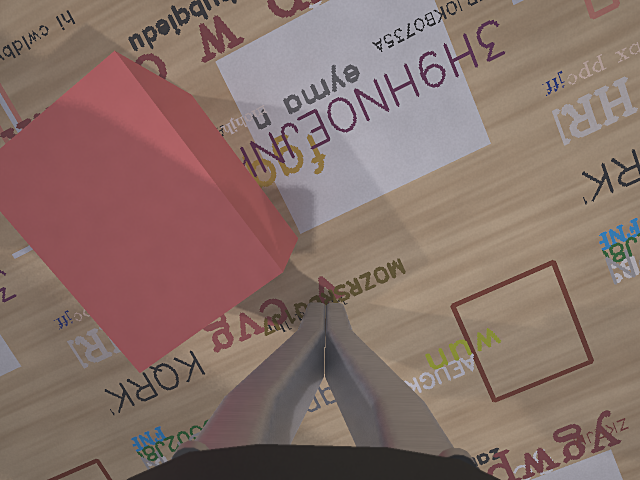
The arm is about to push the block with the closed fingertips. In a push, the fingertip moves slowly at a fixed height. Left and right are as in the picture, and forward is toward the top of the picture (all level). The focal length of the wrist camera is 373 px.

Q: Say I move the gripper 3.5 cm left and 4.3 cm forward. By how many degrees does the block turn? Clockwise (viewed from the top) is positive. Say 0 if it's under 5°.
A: -10
